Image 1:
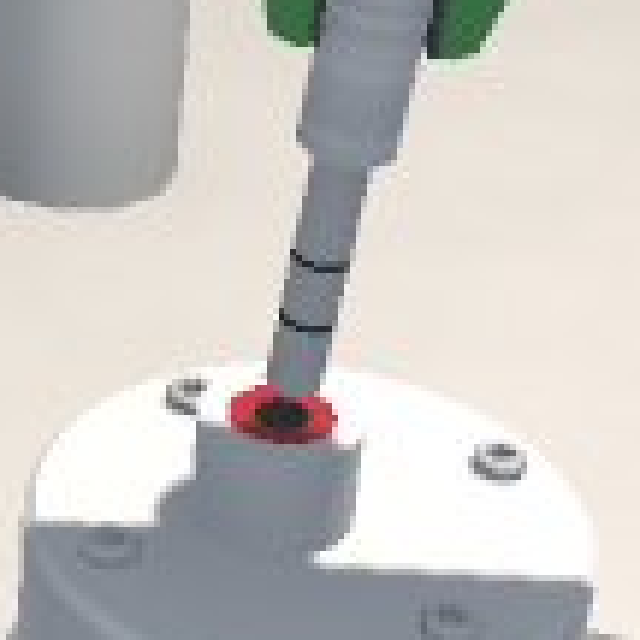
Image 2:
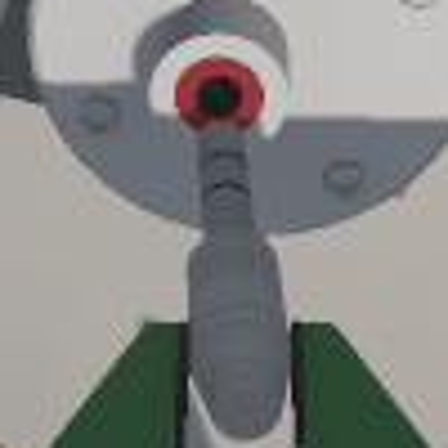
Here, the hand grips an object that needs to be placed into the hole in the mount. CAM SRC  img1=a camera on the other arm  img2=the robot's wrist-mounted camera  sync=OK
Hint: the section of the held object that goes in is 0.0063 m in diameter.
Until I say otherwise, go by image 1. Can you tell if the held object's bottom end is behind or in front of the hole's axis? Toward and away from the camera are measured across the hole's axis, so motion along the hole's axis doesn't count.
In front
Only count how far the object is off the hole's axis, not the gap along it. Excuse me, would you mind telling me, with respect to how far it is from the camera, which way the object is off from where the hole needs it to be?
Too near the camera
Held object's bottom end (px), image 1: (291, 387)
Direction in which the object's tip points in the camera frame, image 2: [-0.08, -0.43, 0.90]
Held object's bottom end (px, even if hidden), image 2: (220, 137)
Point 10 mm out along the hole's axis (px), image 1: (291, 337)
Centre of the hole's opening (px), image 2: (219, 96)
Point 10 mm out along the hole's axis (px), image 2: (215, 132)
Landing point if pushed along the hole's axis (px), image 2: (221, 117)
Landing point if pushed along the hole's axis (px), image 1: (286, 429)
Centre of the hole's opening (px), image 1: (282, 414)
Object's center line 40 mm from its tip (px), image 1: (366, 55)
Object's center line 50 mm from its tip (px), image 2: (243, 383)
